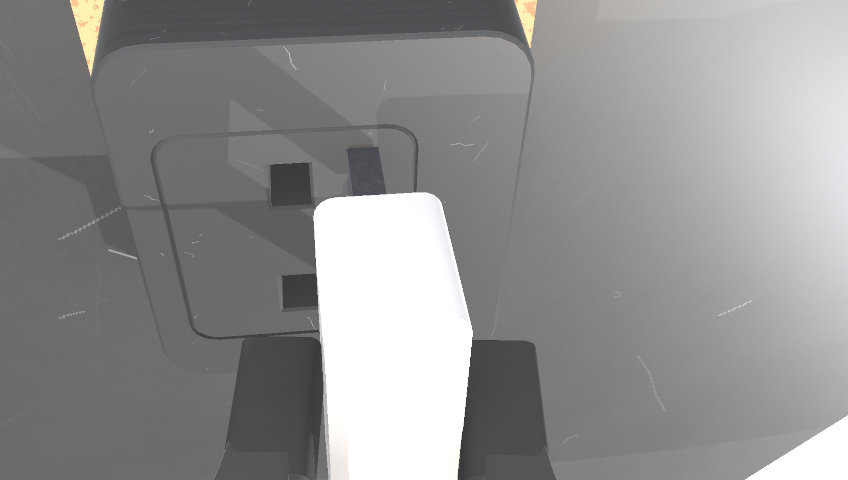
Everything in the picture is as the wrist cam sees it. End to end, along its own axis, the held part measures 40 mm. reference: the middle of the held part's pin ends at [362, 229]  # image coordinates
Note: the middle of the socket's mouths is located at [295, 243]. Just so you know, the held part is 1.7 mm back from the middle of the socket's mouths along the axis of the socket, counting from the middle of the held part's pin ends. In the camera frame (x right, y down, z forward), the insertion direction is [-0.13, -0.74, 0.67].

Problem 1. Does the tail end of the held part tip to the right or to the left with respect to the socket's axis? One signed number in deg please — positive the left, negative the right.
-0.9

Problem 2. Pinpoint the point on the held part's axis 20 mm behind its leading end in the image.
[378, 336]

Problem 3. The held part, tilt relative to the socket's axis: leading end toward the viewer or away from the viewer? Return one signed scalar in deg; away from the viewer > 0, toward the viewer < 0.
6.3

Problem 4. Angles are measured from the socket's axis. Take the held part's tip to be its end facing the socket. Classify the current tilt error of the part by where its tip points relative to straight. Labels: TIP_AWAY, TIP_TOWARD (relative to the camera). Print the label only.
TIP_AWAY

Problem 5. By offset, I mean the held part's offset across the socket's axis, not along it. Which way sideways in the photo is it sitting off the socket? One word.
right

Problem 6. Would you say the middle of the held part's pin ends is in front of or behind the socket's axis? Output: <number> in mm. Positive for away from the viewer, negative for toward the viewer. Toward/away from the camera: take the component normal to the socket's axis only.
-3.5

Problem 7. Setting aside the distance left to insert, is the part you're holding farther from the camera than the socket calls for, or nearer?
Nearer

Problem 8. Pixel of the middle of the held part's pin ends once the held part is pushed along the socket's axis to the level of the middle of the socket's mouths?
[361, 220]

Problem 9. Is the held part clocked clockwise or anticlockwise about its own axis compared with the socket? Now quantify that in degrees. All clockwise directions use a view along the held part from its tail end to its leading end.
0.7° clockwise

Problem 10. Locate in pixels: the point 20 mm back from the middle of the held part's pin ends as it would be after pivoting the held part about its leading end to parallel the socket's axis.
[375, 348]

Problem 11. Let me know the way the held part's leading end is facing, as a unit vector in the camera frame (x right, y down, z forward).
[-0.14, -0.66, 0.74]

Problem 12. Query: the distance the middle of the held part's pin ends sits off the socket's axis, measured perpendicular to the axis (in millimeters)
10.1
